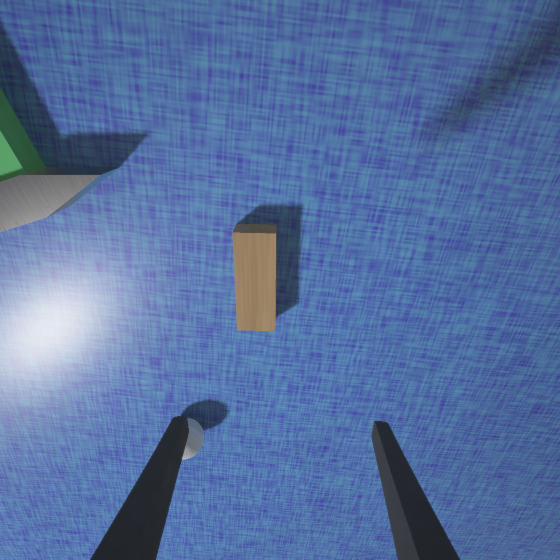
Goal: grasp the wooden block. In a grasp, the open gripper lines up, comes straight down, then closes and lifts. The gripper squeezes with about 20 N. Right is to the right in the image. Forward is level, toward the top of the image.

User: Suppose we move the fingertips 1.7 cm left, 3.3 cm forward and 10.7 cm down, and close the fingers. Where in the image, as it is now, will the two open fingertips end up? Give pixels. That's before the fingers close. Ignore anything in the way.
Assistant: [197, 242] and [312, 244]

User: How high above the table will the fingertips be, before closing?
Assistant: 1.0 cm

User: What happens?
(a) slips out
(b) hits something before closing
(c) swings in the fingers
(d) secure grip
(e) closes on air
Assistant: d

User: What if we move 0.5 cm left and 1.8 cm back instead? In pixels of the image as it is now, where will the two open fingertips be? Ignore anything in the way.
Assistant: [180, 455] and [354, 460]

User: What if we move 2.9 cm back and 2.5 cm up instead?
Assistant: [180, 536] and [378, 542]

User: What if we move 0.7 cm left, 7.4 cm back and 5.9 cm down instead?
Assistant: [214, 431] and [327, 433]

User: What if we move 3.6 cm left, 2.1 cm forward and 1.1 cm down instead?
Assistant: [94, 360] and [277, 364]

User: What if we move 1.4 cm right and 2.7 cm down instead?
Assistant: [233, 374] and [390, 378]

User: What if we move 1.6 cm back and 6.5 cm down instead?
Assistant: [220, 349] and [344, 352]

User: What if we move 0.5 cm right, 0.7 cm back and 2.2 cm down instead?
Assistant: [213, 394] and [372, 398]

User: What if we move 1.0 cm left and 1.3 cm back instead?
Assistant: [166, 445] and [343, 450]
